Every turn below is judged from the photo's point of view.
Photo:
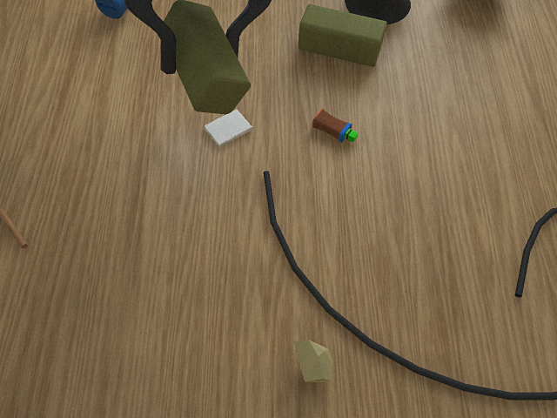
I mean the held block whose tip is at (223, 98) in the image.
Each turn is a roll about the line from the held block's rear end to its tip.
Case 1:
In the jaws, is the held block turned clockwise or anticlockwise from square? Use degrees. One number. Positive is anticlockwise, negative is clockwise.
-16.9

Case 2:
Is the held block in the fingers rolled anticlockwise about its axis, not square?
No
